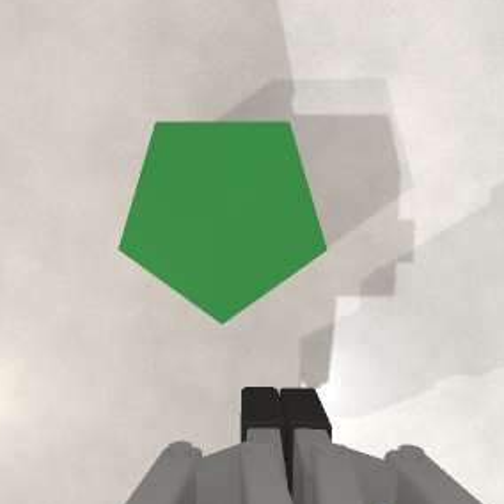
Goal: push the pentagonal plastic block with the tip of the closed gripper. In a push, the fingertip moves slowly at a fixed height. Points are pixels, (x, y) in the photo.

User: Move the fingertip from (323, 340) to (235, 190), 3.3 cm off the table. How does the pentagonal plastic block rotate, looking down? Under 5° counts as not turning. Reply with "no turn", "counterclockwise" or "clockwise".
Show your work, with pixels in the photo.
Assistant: In the photo, it goes mostly up.
The center of mass is at (224, 216).
The push's line passes right of the center of mass.
Pushing up, right of the center of mass, turns it counterclockwise.
Answer: counterclockwise
